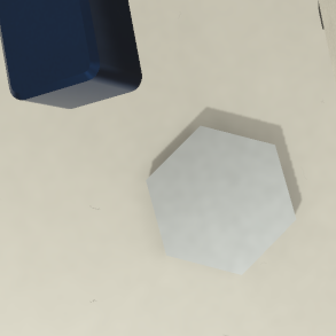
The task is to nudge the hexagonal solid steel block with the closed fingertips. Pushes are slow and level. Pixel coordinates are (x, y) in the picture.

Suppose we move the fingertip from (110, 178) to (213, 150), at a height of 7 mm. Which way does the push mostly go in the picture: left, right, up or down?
right

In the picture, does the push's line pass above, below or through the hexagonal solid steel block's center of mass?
Above it

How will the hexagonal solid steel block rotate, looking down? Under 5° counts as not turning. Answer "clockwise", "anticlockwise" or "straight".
clockwise
